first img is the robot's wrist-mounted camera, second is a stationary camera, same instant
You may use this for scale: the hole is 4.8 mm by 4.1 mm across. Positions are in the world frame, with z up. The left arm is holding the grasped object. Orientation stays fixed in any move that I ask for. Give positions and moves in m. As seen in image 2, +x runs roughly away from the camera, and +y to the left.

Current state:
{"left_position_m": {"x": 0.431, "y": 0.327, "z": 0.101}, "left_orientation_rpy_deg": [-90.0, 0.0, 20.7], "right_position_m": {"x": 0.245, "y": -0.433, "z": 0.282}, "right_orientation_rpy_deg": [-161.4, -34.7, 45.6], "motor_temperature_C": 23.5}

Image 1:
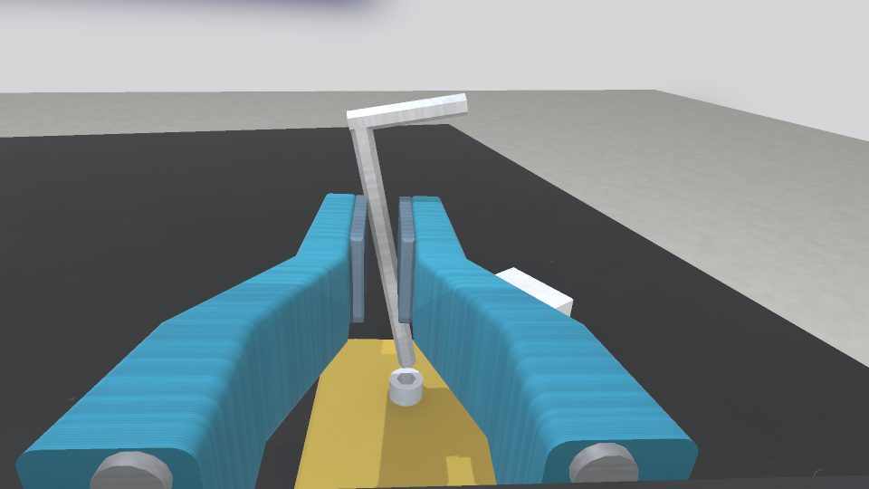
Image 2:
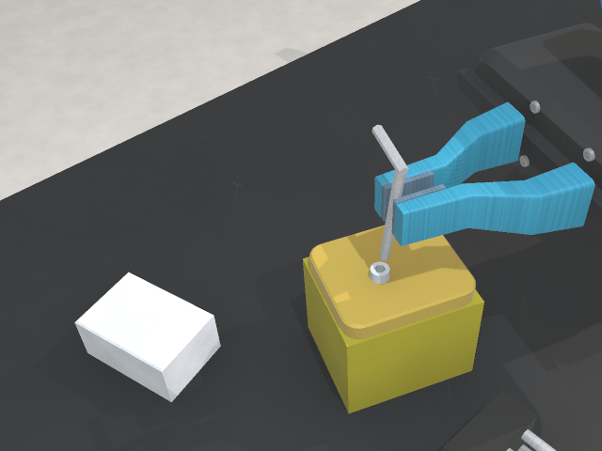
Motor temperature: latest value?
23.5 C

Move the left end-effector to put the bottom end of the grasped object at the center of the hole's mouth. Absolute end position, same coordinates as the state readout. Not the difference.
{"x": 0.430, "y": 0.329, "z": 0.095}
